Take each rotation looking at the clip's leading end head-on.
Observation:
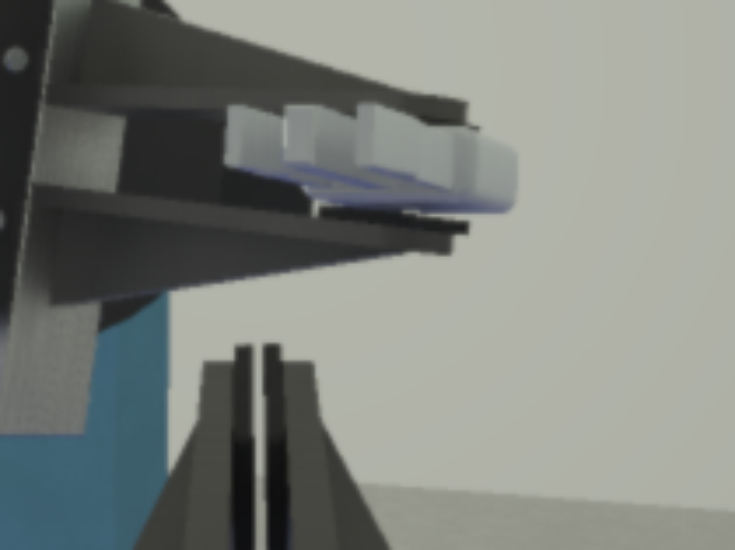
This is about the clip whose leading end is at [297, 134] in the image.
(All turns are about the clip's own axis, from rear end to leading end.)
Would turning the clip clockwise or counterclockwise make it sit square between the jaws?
clockwise

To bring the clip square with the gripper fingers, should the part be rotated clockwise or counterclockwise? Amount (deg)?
clockwise, 5°
